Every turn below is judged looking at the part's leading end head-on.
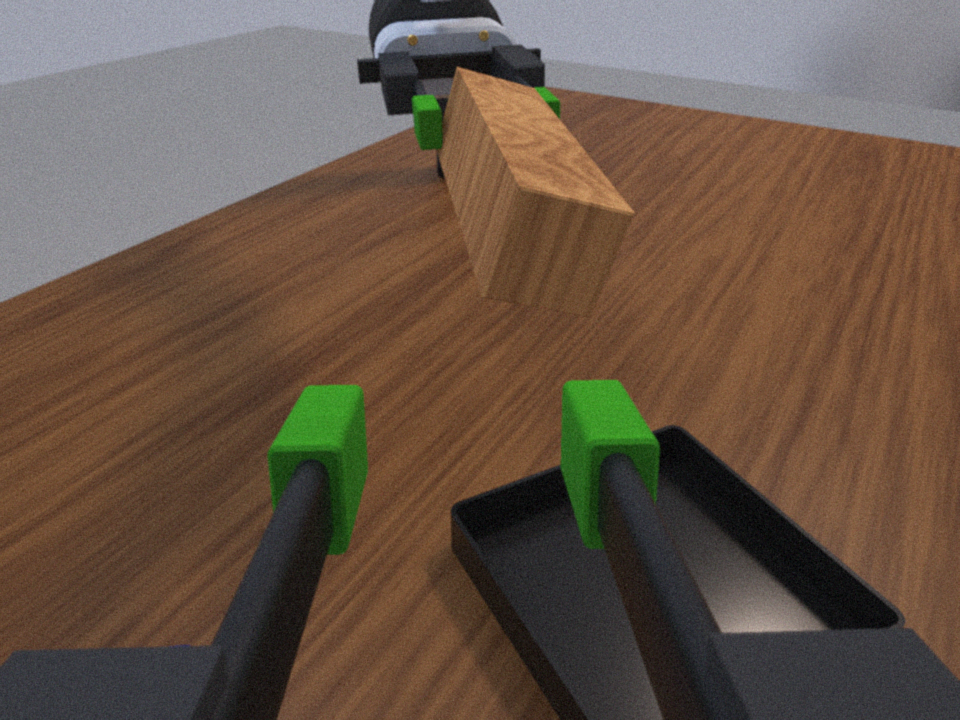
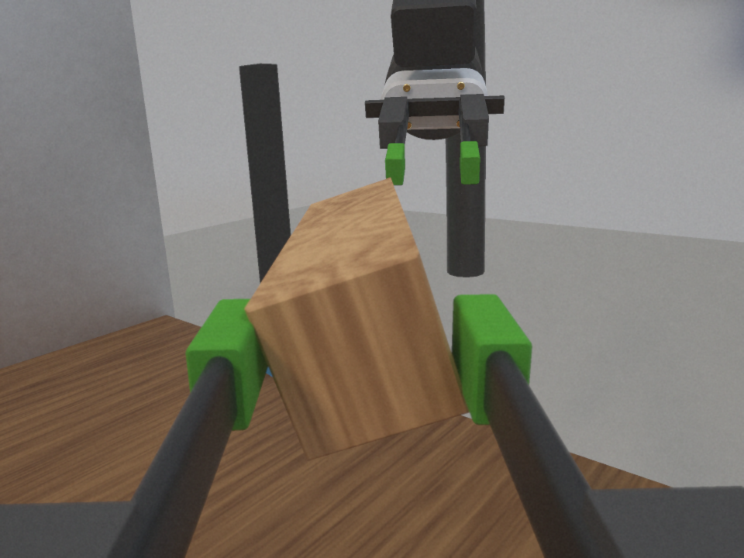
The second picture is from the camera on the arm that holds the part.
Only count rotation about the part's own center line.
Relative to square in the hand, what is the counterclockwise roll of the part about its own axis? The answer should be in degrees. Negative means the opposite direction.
-18
